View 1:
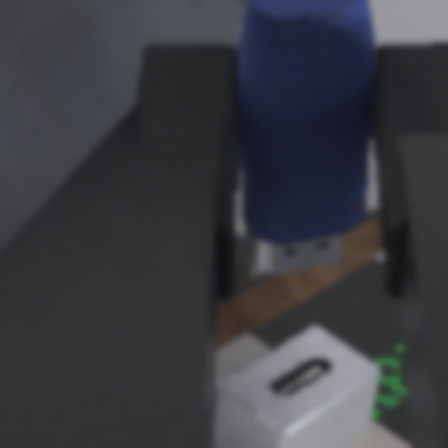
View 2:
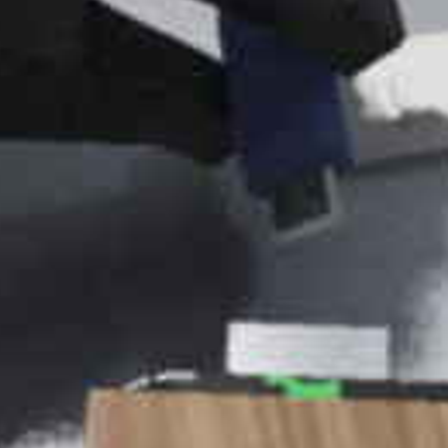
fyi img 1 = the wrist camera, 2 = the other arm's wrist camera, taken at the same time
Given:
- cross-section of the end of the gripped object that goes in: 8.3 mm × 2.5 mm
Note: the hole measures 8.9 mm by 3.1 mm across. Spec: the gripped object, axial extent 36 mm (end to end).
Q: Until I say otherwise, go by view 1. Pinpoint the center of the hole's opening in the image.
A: [301, 376]
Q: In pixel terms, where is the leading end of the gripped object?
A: [303, 261]
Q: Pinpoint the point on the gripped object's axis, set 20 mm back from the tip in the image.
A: [305, 120]
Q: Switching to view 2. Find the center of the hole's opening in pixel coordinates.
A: [306, 346]
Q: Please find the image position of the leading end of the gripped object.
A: [307, 229]
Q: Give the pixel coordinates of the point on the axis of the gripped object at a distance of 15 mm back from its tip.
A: [287, 116]
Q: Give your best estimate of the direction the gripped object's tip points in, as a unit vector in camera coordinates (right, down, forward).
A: [0.12, 0.90, -0.42]
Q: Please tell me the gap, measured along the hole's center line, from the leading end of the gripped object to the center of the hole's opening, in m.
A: 0.0154
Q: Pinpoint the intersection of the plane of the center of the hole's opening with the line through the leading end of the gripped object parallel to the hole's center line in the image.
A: [306, 356]
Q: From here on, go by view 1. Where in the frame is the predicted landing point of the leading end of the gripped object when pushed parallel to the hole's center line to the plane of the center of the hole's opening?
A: [286, 364]
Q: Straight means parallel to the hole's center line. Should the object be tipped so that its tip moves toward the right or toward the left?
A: Its tip should move toward the left.
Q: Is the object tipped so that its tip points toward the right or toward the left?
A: Its tip points toward the right.
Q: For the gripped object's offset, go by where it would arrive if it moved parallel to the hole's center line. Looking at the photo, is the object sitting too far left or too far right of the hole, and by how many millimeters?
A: Too far left, 1.8 mm
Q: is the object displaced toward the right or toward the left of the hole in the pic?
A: toward the left
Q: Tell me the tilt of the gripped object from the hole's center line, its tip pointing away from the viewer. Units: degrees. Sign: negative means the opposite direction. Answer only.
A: +8
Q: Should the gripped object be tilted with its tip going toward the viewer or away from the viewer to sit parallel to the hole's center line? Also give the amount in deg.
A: 8° toward
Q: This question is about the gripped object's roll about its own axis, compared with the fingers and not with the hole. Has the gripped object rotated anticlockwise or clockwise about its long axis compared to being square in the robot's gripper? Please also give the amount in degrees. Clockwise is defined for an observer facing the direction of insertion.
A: 16° anticlockwise
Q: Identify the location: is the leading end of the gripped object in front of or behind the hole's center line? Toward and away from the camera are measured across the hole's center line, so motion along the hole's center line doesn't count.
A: behind
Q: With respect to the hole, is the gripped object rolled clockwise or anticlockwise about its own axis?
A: clockwise
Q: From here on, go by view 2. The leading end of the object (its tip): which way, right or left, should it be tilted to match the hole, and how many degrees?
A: Left, 9°
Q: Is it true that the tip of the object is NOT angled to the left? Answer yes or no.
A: yes
